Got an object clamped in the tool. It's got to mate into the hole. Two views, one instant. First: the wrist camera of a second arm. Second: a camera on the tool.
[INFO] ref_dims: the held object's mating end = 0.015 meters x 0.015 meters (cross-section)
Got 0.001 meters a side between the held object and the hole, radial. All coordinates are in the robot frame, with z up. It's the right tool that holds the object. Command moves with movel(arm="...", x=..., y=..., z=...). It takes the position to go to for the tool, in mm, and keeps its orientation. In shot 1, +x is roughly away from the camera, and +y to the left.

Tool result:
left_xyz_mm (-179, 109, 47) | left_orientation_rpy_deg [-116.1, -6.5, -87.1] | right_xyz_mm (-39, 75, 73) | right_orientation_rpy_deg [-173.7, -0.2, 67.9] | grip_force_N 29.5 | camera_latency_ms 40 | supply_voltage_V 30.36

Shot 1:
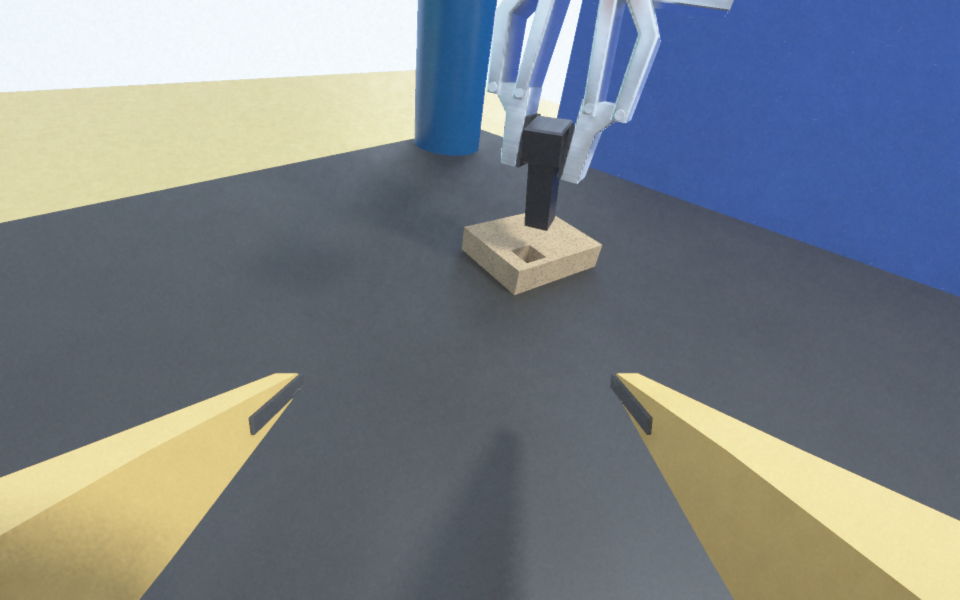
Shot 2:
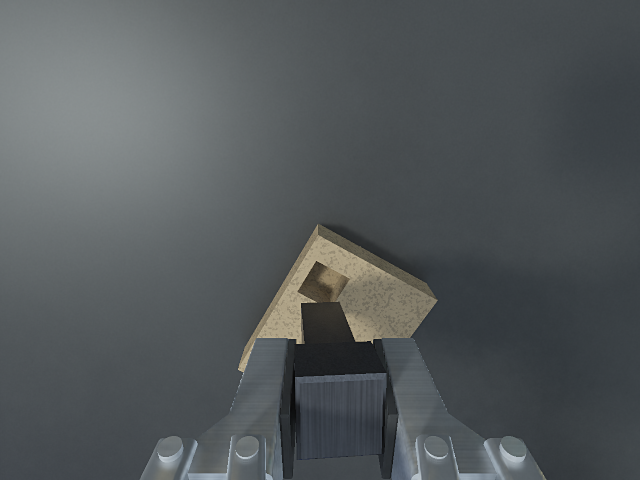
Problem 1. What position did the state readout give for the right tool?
(-39, 75, 73)
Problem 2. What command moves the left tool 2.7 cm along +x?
movel(arm="left", x=-152, y=109, z=47)
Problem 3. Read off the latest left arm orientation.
[-116.1, -6.5, -87.1]
